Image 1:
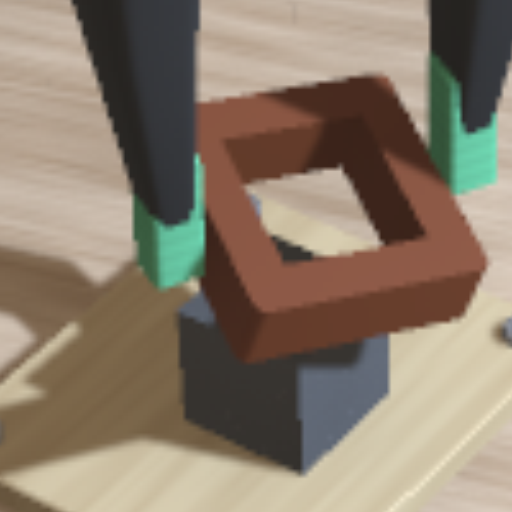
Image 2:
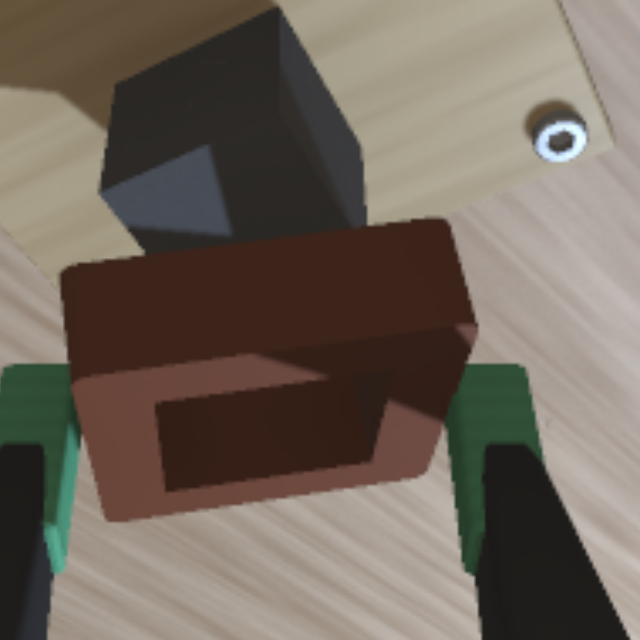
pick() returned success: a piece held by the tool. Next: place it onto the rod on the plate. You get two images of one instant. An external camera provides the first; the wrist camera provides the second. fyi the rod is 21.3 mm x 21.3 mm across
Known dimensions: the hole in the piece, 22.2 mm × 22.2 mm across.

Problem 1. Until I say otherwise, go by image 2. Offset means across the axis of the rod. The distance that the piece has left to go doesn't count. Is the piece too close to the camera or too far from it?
Too far
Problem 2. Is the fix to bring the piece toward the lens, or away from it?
Toward the lens, 3.8 mm.
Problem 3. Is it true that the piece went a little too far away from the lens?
Yes
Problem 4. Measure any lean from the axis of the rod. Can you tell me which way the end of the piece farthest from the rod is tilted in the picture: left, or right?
Right
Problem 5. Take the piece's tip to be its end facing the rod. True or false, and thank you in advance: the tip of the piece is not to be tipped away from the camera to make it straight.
False
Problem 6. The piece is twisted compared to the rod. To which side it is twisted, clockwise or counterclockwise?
Clockwise
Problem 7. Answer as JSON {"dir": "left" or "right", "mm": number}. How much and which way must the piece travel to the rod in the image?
{"dir": "left", "mm": 2.0}
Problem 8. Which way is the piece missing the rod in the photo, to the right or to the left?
It's missing it to the right.
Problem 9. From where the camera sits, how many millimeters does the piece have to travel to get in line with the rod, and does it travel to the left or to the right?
2.0 mm, to the left
